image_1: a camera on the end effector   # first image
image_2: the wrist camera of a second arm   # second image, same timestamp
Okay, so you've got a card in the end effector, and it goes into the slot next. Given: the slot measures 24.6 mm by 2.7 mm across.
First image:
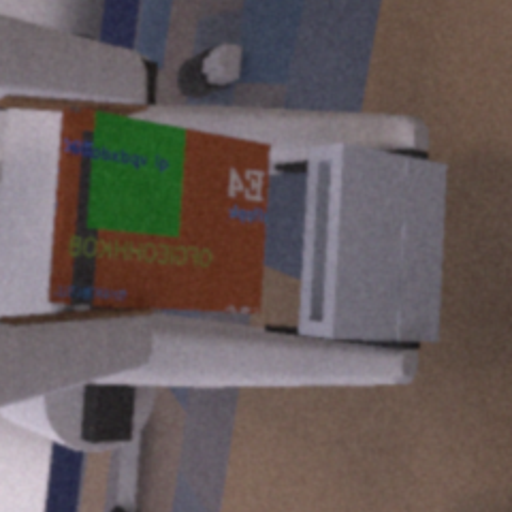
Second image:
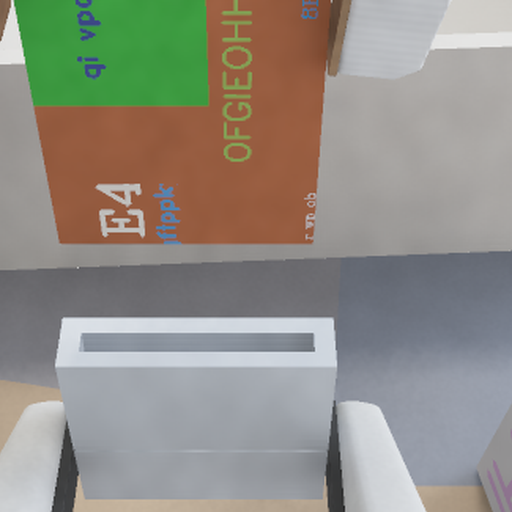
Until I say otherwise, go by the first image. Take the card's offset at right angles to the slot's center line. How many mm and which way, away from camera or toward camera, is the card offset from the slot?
1.3 mm toward the camera.
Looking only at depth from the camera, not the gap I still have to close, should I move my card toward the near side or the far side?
Toward the far side.
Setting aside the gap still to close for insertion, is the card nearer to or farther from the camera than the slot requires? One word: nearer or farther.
nearer
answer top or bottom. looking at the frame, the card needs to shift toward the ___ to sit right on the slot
bottom
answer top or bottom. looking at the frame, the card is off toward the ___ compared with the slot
top
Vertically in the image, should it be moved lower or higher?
Lower
